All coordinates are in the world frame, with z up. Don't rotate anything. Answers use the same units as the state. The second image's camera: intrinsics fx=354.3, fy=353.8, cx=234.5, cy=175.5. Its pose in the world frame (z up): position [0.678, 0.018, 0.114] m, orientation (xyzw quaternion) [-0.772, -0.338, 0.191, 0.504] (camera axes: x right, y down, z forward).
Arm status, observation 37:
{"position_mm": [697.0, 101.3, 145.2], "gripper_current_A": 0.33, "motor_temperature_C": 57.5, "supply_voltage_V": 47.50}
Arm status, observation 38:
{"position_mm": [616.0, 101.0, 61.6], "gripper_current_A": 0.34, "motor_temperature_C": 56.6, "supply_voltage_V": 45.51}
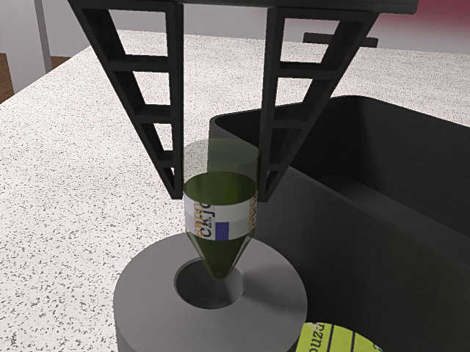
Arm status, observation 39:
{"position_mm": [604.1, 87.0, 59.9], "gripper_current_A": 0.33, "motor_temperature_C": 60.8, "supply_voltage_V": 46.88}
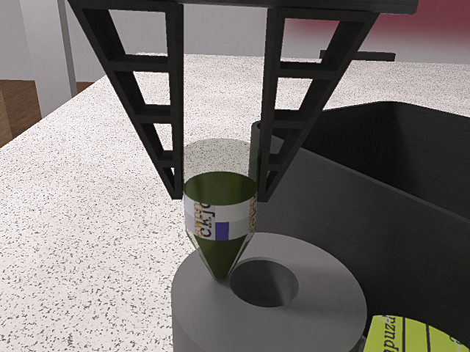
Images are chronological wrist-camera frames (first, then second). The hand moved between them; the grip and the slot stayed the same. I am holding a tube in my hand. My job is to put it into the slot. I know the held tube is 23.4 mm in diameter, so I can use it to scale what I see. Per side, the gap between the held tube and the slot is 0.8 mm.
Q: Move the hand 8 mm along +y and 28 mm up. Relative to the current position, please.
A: [0.0, 8.0, 28.0]
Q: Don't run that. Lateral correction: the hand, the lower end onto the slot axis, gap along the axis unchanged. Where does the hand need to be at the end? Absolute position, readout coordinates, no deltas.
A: [615.1, 98.7, 59.9]
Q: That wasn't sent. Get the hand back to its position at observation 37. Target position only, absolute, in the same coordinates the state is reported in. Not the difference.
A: [697.0, 101.3, 145.2]
